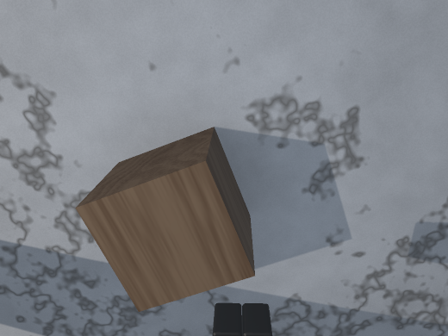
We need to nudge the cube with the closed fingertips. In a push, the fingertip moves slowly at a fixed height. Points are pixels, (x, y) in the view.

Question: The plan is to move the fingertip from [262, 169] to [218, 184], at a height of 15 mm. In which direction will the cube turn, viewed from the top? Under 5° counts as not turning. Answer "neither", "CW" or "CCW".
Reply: neither
